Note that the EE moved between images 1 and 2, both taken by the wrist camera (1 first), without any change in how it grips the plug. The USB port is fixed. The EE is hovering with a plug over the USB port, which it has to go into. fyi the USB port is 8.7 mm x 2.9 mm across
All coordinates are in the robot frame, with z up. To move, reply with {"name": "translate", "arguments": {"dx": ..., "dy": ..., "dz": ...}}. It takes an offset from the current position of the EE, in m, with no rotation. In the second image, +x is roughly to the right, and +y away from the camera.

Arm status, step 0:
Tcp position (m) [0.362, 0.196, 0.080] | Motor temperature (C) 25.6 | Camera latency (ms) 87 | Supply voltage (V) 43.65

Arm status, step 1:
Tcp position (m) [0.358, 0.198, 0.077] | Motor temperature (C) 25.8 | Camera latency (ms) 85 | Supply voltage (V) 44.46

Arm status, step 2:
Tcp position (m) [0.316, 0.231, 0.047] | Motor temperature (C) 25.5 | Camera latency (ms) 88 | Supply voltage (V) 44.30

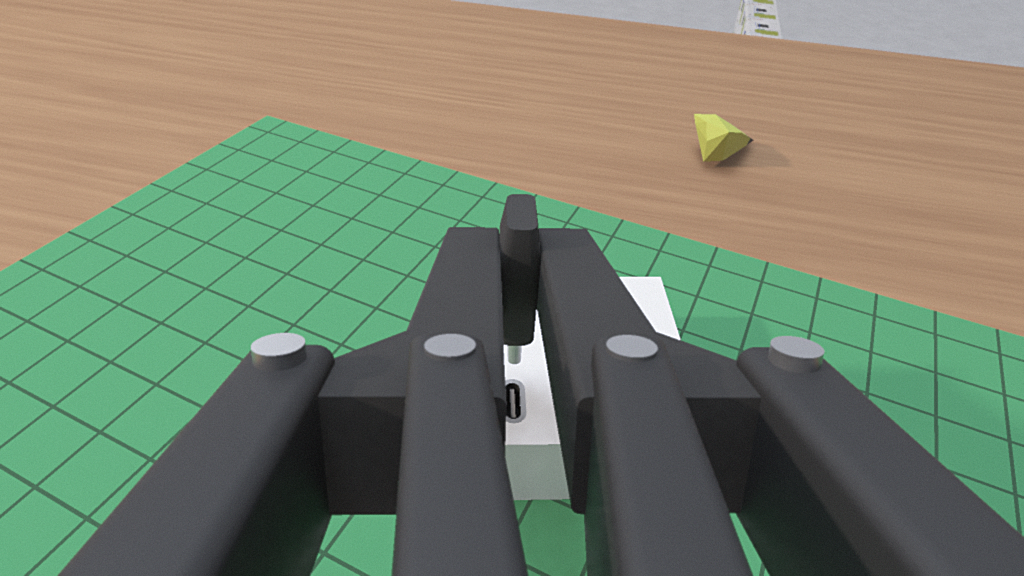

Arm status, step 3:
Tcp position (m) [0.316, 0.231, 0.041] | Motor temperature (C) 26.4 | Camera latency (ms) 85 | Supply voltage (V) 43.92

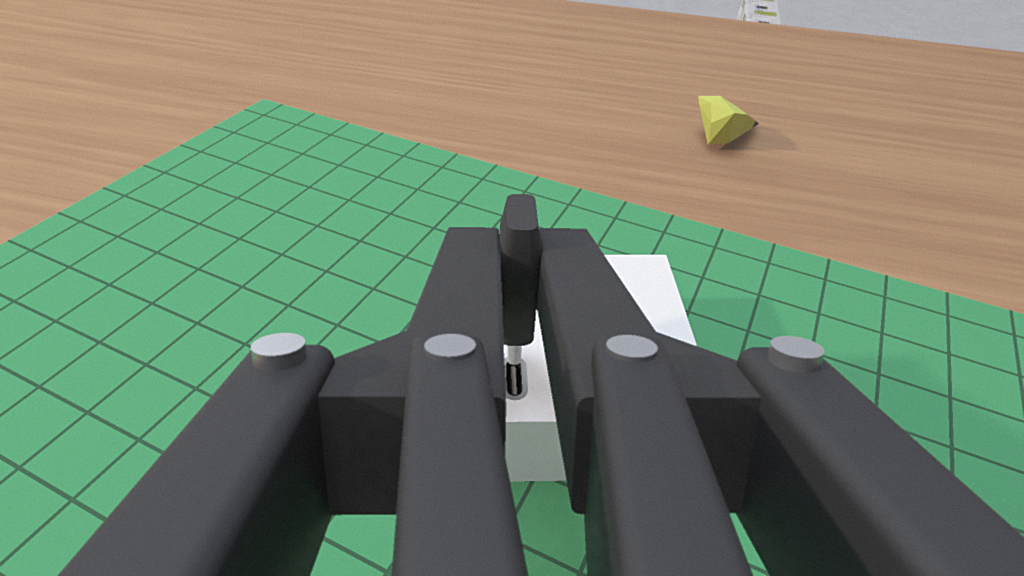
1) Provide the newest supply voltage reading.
43.92 V
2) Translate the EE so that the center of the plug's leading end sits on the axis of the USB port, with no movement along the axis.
{"name": "translate", "arguments": {"dx": 0.000, "dy": -0.003, "dz": 0.000}}
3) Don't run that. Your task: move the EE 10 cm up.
{"name": "translate", "arguments": {"dx": 0.000, "dy": 0.000, "dz": 0.100}}
